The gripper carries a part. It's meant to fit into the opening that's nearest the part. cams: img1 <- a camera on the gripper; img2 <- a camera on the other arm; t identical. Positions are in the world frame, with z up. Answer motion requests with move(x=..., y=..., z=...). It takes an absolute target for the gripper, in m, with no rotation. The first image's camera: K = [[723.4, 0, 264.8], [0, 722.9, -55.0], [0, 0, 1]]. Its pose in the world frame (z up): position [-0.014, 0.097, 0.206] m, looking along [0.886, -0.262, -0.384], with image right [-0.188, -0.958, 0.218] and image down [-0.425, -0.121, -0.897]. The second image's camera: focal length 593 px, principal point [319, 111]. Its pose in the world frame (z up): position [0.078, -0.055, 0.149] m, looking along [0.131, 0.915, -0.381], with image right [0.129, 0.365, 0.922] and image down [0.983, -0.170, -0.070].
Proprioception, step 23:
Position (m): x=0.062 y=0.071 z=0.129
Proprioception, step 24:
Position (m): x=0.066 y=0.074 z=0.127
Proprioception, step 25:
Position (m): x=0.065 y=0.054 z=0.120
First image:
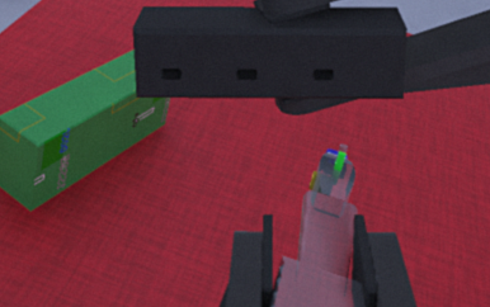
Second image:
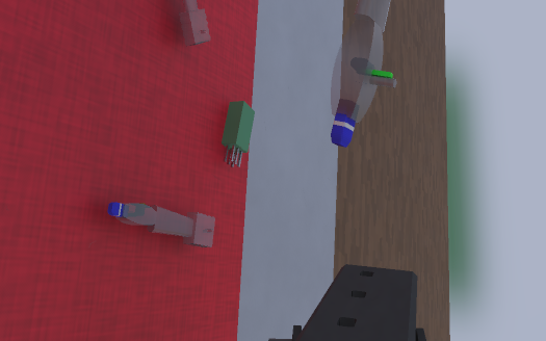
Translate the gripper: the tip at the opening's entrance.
move(x=0.095, y=0.048, z=0.119)
